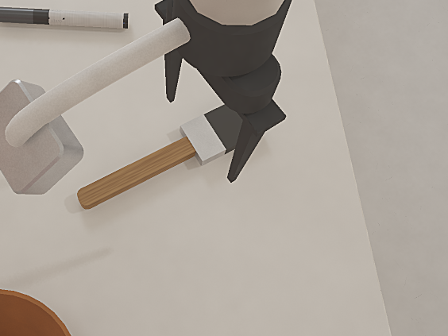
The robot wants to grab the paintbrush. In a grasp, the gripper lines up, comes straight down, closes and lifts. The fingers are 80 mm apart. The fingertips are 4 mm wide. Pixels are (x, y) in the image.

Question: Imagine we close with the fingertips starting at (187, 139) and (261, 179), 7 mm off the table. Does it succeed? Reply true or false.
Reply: false
